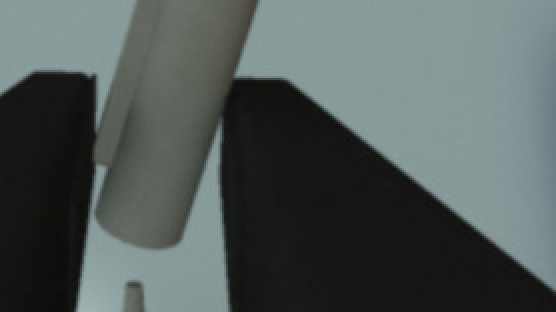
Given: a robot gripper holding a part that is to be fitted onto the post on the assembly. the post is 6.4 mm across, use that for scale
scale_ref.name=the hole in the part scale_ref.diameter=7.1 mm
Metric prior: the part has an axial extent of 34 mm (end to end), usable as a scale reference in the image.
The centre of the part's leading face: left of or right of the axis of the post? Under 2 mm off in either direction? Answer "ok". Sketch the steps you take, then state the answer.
Leading end at [137, 226], post at [134, 284]
Gap along the axis ≈ 4.1 mm
Pushed straight on, it lands at [136, 258]
Its miss has a component of 1.3 px right
Scale that way ≈ 8.61 px/mm
Offset = 1.3 / 8.61 = 0.2 mm
Answer: ok

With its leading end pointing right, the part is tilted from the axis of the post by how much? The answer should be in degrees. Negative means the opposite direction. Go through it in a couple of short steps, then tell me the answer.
Leading end at [137, 226]
20 mm back along its center line: [185, 73]
If it were straight, that would be at [143, 61]
The difference has a component of 42.3 px right
At about 8.68 px/mm, that's 42.3 / 8.68 = 4.9 mm
Its tail end leans asin(4.9 / 20) = 14° that way, so its leading end points left
Answer: -14

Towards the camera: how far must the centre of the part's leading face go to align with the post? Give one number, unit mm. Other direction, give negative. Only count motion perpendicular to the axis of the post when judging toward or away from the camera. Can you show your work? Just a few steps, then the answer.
Leading end at [137, 226], post at [134, 284]
Gap along the axis ≈ 4.1 mm
Pushed straight on, it lands at [136, 258]
Its miss has a component of 25.6 px farther from the camera
Scale that way ≈ 3.42 px/mm
Offset = 25.6 / 3.42 = 7.5 mm
Answer: +7.5

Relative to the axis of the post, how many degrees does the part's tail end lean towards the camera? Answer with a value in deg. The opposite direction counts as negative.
+6
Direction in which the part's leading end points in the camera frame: [-0.27, 0.93, 0.26]
